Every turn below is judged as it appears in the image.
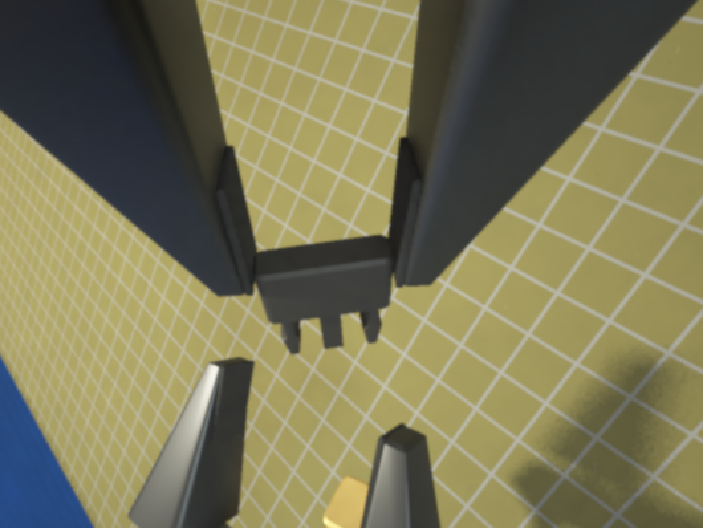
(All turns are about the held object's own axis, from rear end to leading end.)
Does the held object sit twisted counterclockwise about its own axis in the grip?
Yes
